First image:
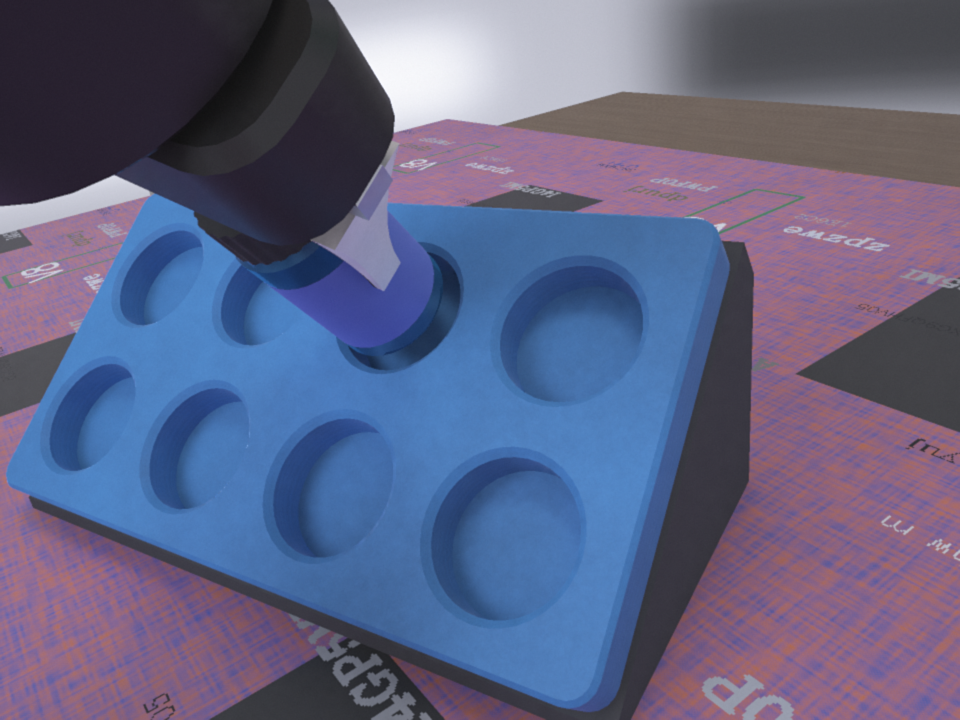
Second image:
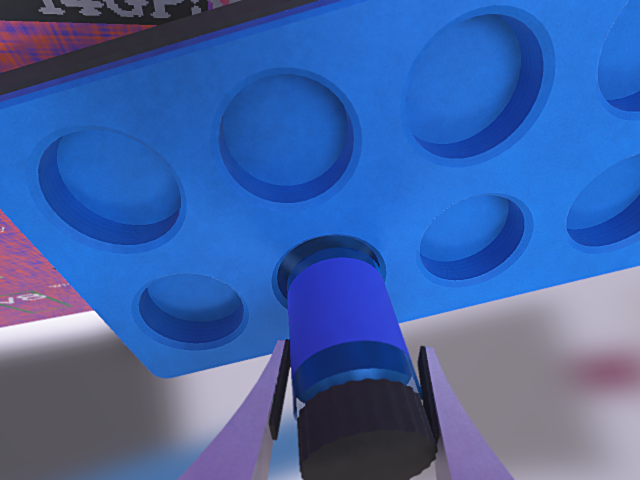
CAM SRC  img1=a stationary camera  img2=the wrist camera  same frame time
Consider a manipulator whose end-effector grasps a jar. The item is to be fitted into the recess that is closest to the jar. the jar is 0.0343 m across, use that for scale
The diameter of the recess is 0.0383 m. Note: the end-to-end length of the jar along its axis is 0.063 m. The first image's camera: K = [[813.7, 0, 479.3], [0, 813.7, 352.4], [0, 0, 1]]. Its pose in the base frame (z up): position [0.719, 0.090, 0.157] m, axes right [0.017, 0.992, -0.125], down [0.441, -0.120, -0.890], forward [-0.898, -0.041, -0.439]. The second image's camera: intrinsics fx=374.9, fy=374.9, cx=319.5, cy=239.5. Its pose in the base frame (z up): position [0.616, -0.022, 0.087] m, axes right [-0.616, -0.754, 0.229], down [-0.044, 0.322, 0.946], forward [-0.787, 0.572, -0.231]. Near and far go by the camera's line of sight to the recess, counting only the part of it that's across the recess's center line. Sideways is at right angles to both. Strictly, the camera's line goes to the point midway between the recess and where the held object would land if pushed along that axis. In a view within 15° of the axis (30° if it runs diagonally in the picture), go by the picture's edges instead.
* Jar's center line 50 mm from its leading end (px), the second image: (359, 411)
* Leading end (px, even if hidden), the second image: (333, 280)
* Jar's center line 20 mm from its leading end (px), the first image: (355, 269)
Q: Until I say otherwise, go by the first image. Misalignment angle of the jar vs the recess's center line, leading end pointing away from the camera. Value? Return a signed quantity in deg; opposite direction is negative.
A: 0.0
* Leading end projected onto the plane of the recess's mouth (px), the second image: (333, 280)
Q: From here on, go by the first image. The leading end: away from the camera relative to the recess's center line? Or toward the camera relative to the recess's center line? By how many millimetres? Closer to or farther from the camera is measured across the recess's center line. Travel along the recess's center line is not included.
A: Away, 1.4 mm
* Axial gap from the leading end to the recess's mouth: 0.2 mm
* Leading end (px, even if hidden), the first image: (393, 304)
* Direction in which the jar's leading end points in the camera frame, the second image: [-0.10, -0.60, 0.79]
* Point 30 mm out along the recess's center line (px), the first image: (337, 252)
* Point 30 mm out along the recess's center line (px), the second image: (341, 348)
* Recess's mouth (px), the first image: (397, 305)
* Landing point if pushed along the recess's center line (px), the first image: (393, 304)
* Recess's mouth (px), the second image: (329, 280)
